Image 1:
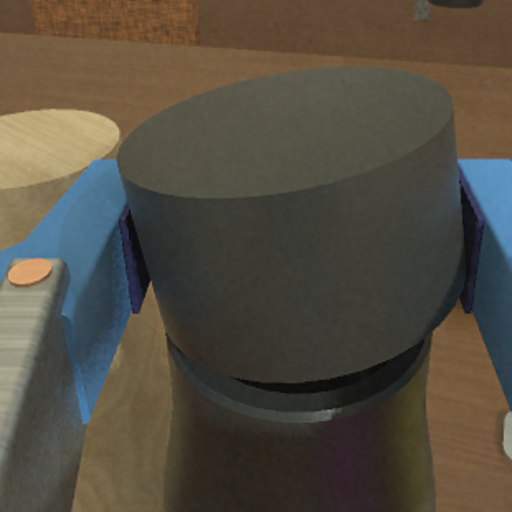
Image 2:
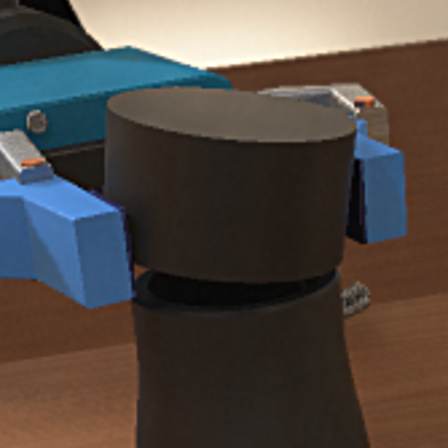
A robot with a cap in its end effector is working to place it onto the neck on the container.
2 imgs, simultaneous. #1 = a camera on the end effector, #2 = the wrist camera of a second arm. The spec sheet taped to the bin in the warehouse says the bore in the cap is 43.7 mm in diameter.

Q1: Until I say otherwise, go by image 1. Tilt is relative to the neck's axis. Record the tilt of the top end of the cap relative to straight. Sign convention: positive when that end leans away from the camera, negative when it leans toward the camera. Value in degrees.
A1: 3°

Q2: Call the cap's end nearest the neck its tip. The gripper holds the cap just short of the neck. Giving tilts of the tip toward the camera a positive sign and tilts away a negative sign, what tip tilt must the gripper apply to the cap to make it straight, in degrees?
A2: -3°

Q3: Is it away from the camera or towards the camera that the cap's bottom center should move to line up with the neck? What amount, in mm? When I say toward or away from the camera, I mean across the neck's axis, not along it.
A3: 0.5 mm towards

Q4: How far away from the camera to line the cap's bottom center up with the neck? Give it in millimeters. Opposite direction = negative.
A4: -0.5

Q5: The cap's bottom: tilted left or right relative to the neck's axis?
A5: Right

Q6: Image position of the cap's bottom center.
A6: [311, 269]

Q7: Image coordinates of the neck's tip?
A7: [299, 305]

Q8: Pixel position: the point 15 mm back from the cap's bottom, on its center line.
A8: [296, 185]

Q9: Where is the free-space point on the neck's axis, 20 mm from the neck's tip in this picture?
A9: [298, 199]

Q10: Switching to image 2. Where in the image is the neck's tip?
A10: [234, 277]

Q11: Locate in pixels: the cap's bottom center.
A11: [223, 246]

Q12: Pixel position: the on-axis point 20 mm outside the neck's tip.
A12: [224, 178]

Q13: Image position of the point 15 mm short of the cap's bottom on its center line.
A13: [228, 171]

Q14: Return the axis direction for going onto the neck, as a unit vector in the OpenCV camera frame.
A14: [0.07, 0.88, 0.47]

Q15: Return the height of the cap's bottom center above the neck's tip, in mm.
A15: 6.9

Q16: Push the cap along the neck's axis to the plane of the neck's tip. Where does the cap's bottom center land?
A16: [226, 279]

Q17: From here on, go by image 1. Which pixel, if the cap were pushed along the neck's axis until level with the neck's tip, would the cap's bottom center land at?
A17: [311, 303]

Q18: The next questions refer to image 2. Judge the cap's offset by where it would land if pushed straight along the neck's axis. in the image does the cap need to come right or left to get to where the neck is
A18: right
